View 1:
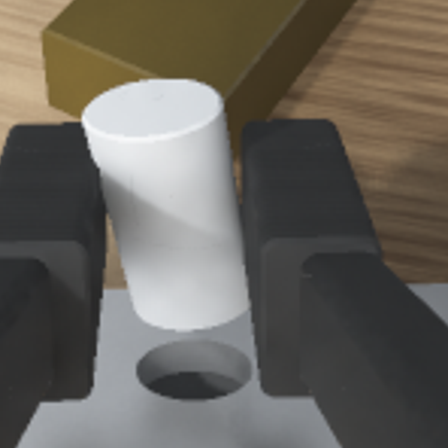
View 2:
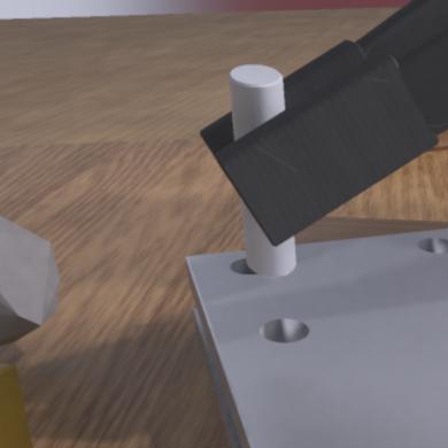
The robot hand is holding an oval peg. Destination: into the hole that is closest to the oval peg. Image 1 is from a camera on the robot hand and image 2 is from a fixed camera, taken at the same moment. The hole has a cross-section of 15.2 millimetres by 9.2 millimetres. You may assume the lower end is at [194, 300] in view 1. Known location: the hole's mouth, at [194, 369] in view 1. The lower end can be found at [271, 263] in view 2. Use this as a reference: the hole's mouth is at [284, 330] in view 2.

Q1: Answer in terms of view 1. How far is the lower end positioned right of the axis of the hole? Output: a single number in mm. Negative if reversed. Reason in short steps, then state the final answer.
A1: Lower end at [194, 300], hole at [194, 369]
Gap along the axis ≈ 13.3 mm
Pushed straight in, it lands at [194, 362]
Its miss has a component of 0.1 px left
Scale that way ≈ 7.69 px/mm
Offset = 0.1 / 7.69 = 0.0 mm
Answer: 0.0

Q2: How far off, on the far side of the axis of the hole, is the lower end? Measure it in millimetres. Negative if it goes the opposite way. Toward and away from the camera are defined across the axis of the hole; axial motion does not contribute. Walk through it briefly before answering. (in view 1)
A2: View 1: lower end at [194, 300], hole at [194, 369]
View 2: lower end at [271, 263], hole at [284, 330]
Let g be the gap along the axis, d the offset away from view 1's camera, and s the offset to the right in view 1
s ≈ 0.0 mm
In view 1 it looks 8.2 mm out along the axis: 0.55 g + 0.84 d = 8.2
In view 2 it looks 12.7 mm out along the axis: 0.95 g - 0.03 d + 0.3 s = 12.7
Solving: g = 13.4 mm, d = 1.0 mm
Answer: 1.0

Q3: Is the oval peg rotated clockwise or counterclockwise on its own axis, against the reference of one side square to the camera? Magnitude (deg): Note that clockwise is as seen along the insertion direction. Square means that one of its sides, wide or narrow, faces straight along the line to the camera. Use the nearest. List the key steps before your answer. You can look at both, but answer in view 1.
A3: Across its lower end, its midline runs from [135, 306] to [254, 294]
Square to the camera, that would run from [135, 314] to [252, 287]
So it's rolled about 9° clockwise
Answer: clockwise, 9 degrees

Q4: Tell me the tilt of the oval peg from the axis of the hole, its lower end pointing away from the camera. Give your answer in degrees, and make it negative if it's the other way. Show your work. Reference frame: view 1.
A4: Lower end at [194, 300]
30 mm back along its center line: [158, 136]
If it were straight, that would be at [194, 132]
The difference has a component of 2.1 px closer to the camera
At about 6.84 px/mm, that's 2.1 / 6.84 = 0.3 mm
Its top leans asin(0.3 / 30) = 1° that way, so its lower end points farther from the camera
Answer: 1

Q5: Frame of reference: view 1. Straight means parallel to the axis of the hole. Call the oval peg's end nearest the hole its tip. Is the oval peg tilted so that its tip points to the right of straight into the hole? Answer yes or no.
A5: yes
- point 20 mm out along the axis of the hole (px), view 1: [194, 274]
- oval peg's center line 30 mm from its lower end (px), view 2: [257, 100]
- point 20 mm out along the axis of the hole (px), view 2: [273, 227]
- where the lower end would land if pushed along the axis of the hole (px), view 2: [278, 331]
